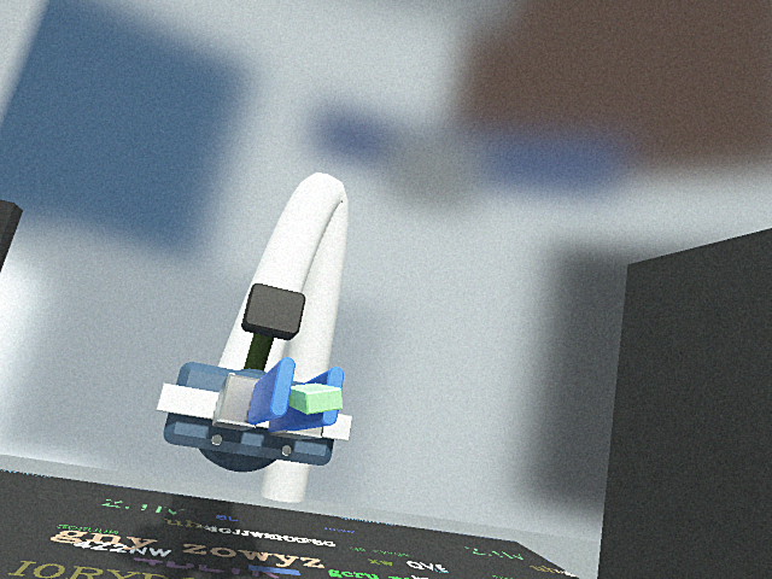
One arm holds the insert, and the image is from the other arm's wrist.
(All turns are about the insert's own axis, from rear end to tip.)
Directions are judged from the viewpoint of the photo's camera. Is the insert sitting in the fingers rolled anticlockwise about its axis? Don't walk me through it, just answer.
Yes
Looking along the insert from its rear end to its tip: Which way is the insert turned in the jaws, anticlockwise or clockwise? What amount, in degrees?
17.2° clockwise
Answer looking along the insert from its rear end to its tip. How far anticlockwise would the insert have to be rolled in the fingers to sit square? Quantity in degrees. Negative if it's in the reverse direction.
+17.2
